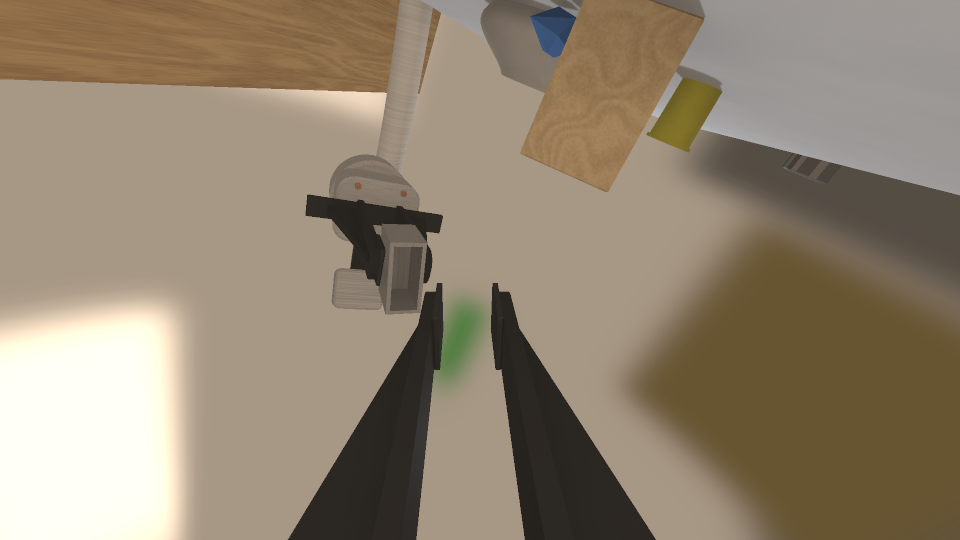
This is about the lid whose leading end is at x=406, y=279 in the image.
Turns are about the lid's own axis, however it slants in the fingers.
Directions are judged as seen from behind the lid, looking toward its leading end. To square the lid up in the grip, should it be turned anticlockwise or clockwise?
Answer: anticlockwise
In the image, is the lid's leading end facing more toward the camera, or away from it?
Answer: toward
